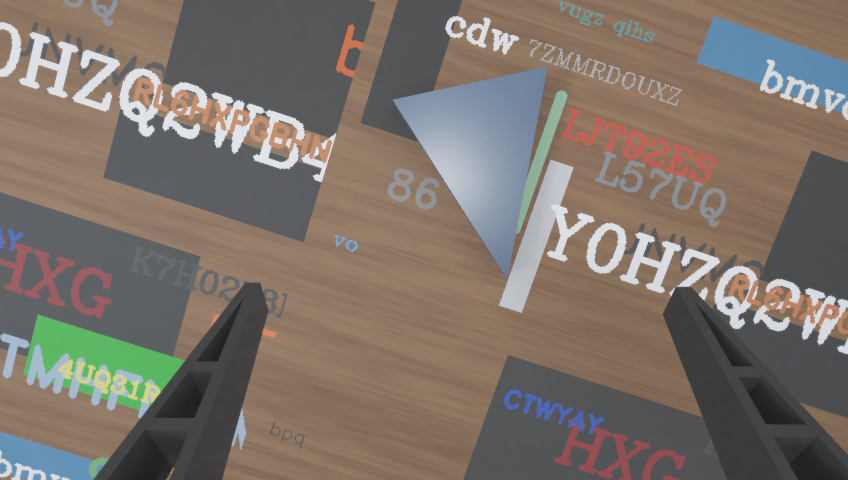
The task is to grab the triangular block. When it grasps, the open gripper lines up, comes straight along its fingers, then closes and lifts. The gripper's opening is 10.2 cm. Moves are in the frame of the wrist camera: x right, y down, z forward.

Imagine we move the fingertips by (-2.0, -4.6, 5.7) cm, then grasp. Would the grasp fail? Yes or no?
No

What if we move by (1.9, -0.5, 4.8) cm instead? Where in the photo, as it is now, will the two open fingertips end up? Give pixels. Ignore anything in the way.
(363, 267) and (657, 270)

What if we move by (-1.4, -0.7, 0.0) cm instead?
(210, 268) and (614, 272)

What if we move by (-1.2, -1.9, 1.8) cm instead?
(242, 222) and (598, 225)
